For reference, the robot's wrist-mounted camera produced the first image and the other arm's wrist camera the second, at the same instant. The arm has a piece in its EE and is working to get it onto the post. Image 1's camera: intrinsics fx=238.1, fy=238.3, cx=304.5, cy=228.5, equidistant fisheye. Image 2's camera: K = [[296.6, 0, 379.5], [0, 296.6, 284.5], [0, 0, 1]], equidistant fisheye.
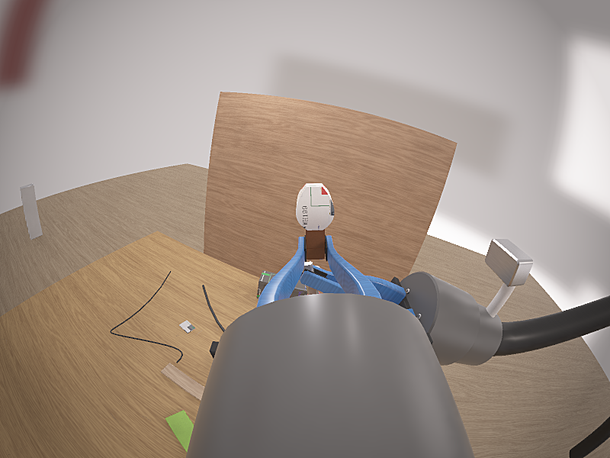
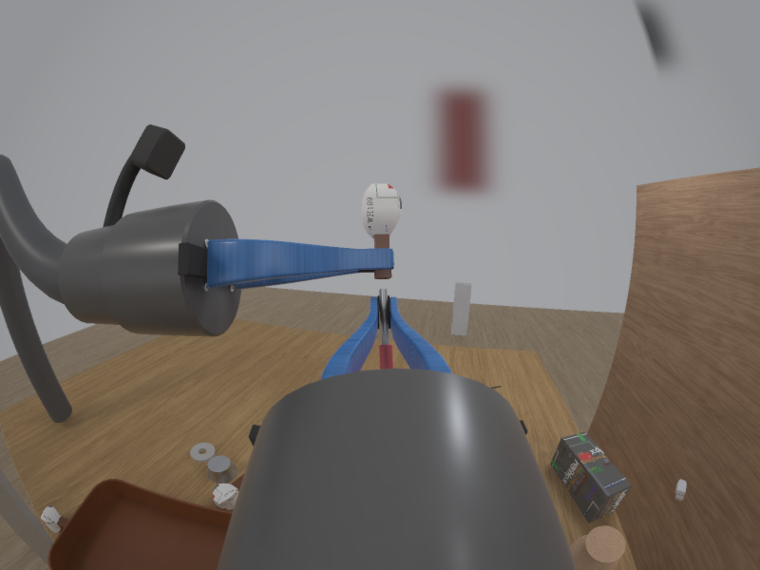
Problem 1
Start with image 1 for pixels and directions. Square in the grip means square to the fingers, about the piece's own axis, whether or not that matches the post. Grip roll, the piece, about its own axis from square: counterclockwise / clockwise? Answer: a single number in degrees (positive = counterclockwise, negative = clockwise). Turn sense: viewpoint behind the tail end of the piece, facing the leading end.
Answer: 0

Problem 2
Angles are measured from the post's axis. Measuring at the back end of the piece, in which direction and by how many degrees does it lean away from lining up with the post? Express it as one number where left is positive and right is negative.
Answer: -9°

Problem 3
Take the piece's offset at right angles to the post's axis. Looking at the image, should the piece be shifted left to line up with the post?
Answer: Yes

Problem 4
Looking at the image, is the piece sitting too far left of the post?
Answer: No

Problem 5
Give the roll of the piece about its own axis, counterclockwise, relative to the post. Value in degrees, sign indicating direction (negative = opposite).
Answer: 0

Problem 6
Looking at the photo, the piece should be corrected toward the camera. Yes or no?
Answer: No

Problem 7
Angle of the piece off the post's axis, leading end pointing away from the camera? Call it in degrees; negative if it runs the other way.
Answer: +1

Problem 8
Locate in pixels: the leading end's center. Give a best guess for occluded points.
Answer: [315, 256]

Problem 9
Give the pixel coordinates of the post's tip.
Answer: [306, 263]

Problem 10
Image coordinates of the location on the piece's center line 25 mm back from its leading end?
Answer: [315, 225]

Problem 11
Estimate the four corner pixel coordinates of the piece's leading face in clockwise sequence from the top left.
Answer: [306, 253], [324, 253], [325, 259], [306, 260]

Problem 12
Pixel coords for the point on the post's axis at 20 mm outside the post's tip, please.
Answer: [300, 240]

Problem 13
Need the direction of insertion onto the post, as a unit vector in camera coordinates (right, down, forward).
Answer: [0.19, 0.89, 0.42]

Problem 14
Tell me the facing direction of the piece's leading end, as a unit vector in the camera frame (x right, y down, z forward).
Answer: [0.04, 0.90, 0.43]

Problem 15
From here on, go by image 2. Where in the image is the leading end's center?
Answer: [382, 278]

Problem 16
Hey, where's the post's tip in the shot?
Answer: [382, 290]

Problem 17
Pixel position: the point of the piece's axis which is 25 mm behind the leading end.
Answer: [381, 233]

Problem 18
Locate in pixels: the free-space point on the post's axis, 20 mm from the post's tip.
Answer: [381, 256]

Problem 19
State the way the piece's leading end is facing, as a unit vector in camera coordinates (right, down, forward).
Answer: [0.04, 1.00, -0.04]

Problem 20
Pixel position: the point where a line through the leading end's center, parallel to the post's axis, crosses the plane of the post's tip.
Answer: [383, 287]

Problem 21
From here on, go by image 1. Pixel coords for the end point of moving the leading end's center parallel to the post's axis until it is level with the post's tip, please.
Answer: [316, 262]
